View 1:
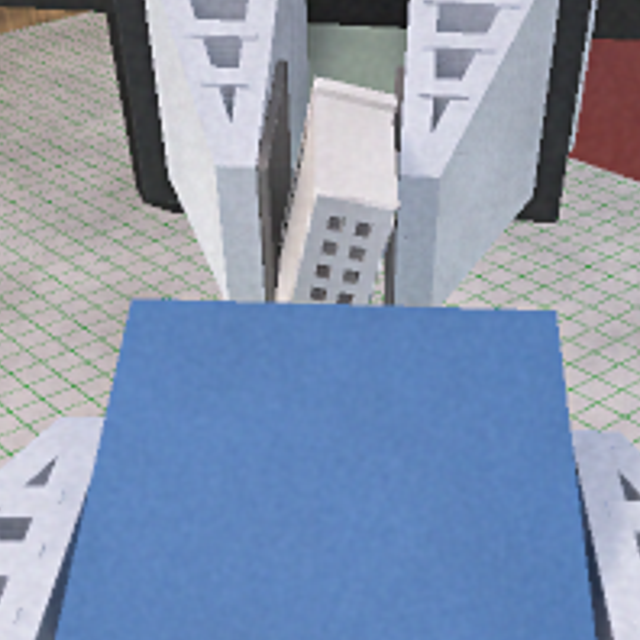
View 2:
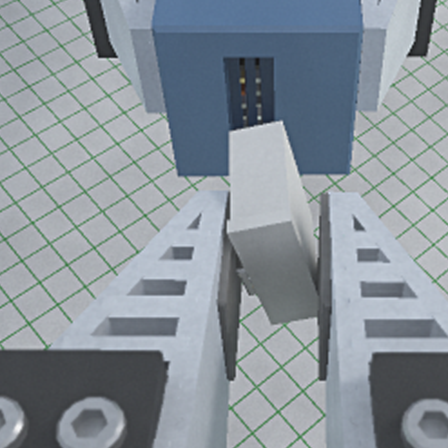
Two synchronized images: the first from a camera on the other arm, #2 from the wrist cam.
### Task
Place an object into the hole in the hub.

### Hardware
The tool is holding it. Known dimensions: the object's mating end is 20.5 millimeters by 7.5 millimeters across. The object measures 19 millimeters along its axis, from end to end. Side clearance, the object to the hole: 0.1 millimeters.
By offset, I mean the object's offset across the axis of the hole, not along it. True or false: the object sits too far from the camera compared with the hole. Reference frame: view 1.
False
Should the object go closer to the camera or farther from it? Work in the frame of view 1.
Farther
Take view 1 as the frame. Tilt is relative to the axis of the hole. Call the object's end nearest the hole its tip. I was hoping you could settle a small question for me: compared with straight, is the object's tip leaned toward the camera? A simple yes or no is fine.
Yes
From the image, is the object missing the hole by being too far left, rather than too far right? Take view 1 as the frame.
Yes
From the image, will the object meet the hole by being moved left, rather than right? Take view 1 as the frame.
No
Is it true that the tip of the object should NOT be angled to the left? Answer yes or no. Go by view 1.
no
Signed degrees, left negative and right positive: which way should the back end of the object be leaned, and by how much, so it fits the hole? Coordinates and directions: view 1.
+2°
